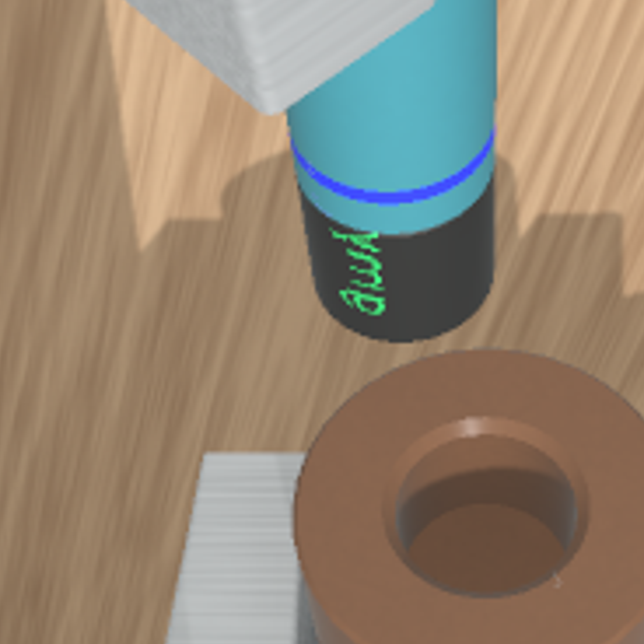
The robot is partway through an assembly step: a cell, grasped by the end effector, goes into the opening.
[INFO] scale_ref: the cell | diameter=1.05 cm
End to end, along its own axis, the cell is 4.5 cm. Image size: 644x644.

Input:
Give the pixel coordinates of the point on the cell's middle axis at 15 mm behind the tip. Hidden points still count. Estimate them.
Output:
x=388, y=77
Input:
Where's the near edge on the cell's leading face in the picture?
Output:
x=405, y=343
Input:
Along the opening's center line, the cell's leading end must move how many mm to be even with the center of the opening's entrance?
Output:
23.9 mm
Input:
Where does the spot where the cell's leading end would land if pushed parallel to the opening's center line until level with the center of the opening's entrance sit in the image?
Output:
x=420, y=484
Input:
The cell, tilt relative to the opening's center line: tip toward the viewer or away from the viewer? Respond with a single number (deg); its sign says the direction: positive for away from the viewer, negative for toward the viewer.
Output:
0
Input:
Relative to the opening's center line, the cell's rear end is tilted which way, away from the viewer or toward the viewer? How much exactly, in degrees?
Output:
0°
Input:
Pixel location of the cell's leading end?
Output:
x=403, y=272
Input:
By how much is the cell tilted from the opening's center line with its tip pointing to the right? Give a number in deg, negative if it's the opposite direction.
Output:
0
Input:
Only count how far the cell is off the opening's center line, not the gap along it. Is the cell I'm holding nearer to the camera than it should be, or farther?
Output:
It's farther than it should be.
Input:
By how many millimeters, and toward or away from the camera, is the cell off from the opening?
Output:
1.9 mm away from the camera.
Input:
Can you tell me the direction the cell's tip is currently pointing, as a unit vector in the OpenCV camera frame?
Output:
[0.02, 0.45, 0.89]
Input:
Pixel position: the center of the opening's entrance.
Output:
x=485, y=505
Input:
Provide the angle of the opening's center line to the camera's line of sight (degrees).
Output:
30°
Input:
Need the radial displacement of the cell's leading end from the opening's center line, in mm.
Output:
5.0 mm
